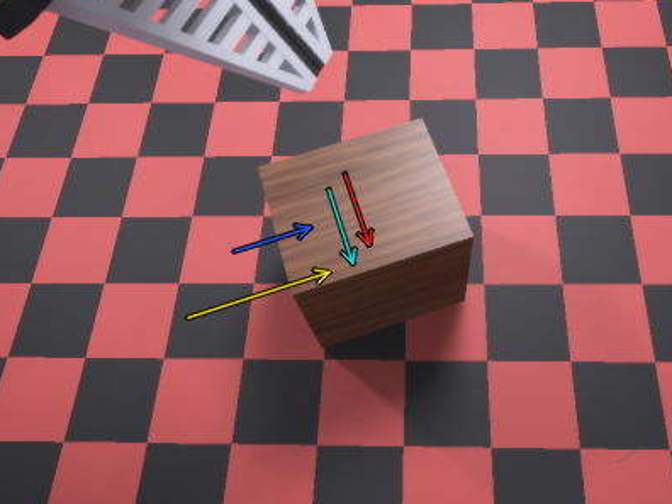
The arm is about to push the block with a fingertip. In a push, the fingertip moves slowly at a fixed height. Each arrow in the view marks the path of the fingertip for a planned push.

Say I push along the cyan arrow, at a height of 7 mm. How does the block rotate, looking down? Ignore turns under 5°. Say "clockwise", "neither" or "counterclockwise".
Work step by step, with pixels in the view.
The push goes from (328, 189) to (352, 263).
In the view, it goes mostly down.
The center of mass is at (369, 239). Projected to the push's height, it's at (374, 263).
The push's line passes left of the center of mass.
Pushing down, left of the center of mass, turns it counterclockwise.
Answer: counterclockwise
